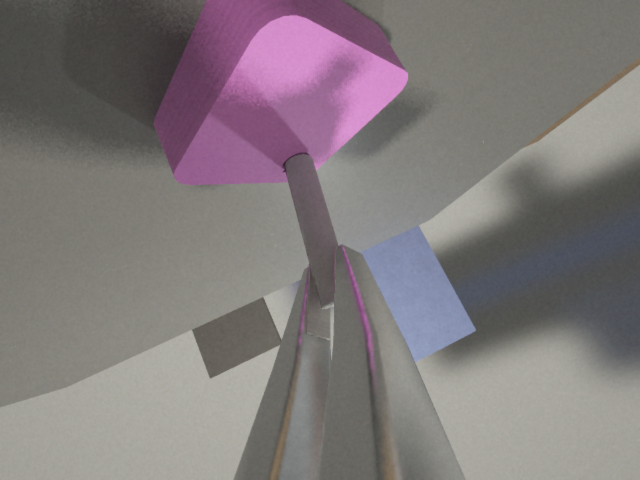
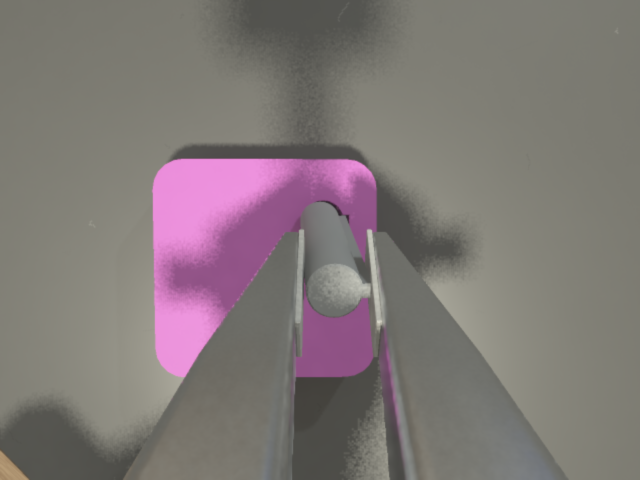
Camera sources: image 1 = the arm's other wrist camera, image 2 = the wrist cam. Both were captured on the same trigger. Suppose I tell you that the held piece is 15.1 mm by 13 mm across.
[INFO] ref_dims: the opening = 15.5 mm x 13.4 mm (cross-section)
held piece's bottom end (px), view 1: (299, 162)
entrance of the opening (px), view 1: (295, 161)
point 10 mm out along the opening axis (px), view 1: (304, 179)
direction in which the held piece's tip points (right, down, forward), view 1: [-0.25, -0.91, 0.32]
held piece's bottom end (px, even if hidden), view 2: (319, 220)
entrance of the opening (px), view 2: (323, 220)
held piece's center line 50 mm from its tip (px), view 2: (329, 268)
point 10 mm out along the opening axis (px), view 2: (324, 221)
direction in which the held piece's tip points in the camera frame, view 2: [-0.05, -0.27, 0.96]
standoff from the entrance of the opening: 1 mm
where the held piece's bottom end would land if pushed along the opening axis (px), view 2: (319, 220)
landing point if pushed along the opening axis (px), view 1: (297, 159)
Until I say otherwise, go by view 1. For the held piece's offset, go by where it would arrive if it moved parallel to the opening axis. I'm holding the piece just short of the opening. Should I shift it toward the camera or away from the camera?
I should shift it away from the camera.
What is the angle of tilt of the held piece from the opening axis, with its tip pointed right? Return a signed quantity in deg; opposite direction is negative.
9.0
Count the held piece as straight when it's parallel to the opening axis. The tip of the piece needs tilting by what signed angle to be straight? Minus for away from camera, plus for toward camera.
+8.5°
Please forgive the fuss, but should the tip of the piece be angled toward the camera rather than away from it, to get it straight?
Yes
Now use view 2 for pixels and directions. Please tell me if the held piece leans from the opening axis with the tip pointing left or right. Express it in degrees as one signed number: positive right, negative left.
-1.8
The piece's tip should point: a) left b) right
b
